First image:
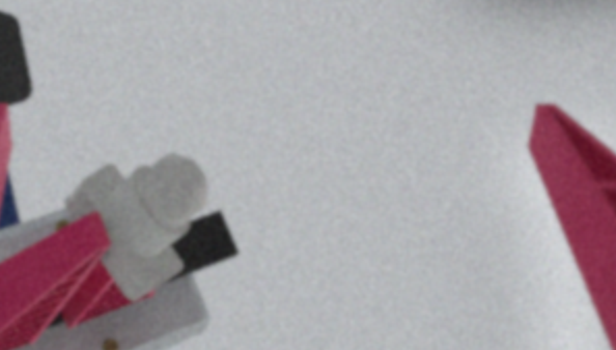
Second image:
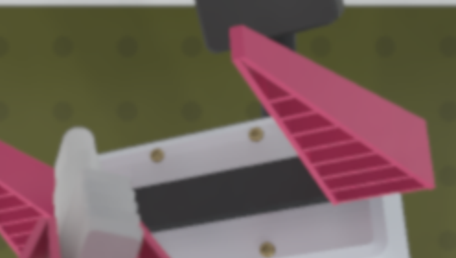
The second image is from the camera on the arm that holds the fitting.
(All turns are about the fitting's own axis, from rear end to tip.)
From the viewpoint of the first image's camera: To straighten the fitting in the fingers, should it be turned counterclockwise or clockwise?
Clockwise

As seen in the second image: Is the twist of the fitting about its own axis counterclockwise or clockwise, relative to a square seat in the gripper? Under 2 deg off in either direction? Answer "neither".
Clockwise

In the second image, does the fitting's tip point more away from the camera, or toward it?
Away

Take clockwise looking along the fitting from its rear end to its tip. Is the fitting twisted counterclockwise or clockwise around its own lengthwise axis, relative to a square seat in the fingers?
Clockwise
